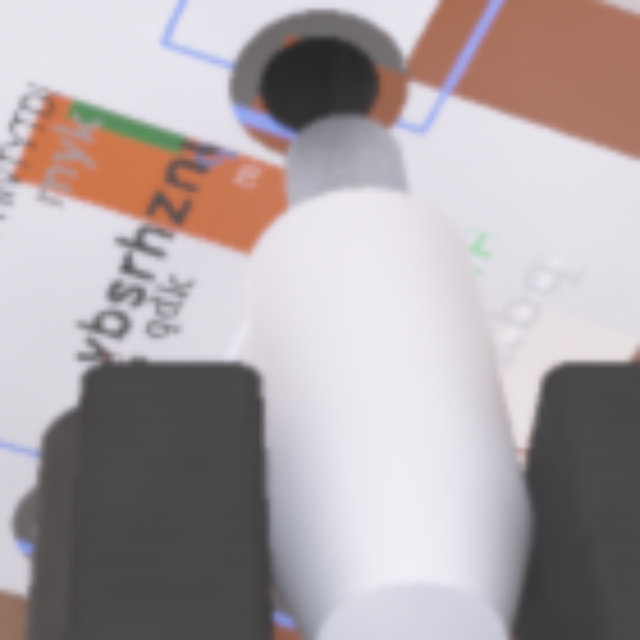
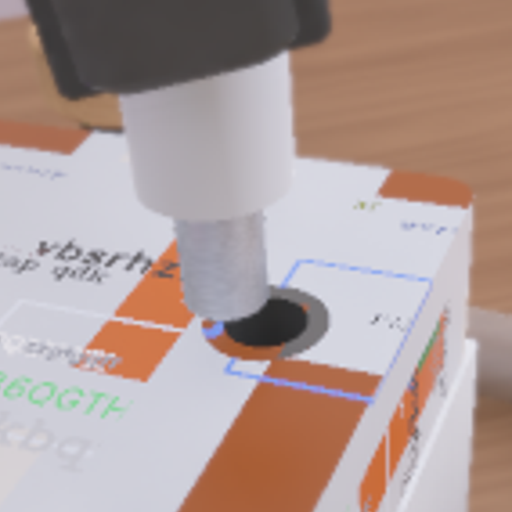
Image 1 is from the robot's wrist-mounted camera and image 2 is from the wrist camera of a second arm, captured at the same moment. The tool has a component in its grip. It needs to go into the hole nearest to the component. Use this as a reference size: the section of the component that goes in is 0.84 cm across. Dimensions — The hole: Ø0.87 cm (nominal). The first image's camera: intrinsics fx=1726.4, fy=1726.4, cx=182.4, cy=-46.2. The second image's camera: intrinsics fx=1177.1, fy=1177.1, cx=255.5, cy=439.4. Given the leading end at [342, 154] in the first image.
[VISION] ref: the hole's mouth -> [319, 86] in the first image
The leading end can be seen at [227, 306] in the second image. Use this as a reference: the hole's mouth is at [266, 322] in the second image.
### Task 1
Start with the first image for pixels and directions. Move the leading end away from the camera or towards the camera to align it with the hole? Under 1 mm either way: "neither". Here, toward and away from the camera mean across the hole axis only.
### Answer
Towards
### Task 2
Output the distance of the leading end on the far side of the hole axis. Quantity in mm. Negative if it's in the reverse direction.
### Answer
+4
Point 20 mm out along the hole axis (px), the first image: [341, 264]
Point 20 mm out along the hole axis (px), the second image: [251, 141]
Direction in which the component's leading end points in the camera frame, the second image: [0.07, 0.75, 0.66]
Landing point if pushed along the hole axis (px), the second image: [230, 333]
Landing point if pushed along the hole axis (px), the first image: [338, 127]
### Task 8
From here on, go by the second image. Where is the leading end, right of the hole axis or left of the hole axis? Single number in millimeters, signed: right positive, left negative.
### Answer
-4
